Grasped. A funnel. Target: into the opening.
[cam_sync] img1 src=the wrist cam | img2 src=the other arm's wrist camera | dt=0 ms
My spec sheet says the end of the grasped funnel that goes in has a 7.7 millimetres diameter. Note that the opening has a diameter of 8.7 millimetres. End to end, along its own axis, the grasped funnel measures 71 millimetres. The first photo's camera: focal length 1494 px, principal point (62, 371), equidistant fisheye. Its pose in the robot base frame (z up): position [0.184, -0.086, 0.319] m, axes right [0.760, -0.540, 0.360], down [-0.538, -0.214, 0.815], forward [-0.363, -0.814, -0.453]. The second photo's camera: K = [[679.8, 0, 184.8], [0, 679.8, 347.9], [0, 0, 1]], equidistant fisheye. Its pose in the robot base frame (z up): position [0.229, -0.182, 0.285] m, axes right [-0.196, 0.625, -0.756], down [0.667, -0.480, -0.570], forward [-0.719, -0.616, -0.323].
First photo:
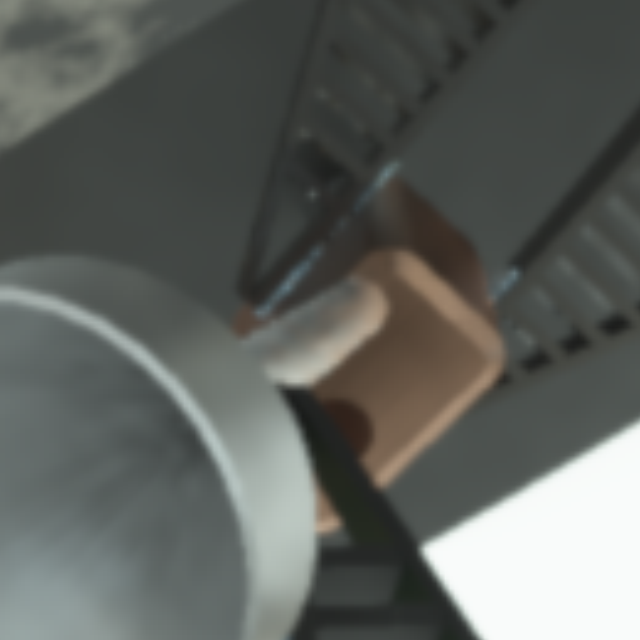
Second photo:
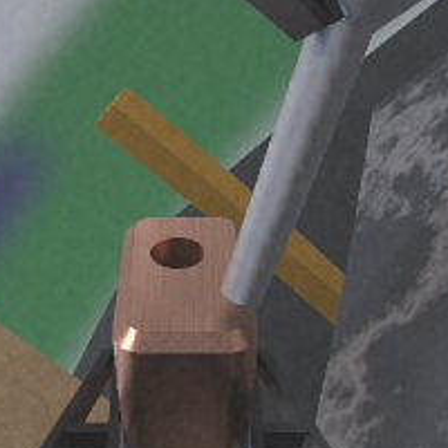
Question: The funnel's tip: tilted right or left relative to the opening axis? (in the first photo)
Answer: right
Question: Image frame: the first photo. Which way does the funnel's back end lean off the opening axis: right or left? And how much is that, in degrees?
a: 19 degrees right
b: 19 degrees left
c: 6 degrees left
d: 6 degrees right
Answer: b
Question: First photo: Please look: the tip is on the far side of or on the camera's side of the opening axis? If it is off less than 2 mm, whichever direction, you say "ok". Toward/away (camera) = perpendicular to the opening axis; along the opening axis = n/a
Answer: camera's side
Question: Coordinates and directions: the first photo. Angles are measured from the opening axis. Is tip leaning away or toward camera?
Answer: away
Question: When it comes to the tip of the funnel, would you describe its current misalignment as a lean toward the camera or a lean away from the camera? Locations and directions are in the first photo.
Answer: Away
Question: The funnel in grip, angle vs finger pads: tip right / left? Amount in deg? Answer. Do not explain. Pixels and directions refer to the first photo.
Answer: 30 degrees right
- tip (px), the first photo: (359, 306)
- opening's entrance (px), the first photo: (336, 434)
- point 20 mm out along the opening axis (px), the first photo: (332, 511)
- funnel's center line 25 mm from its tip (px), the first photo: (273, 366)
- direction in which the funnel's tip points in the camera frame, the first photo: [0.50, -0.26, 0.83]
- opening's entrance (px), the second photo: (177, 252)
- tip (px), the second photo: (241, 294)
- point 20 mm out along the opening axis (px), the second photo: (176, 137)
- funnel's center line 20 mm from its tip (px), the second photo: (290, 164)
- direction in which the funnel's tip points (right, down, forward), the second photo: [-0.28, 0.81, 0.52]
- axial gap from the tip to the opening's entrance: 2 mm
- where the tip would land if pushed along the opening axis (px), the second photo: (240, 306)
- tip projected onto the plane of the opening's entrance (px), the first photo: (359, 300)
